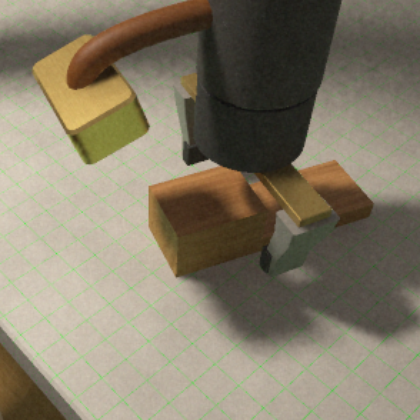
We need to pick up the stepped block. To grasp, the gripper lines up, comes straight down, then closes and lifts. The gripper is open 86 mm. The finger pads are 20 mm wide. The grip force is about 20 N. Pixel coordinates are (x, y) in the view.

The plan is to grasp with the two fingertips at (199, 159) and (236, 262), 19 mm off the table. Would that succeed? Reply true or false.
true
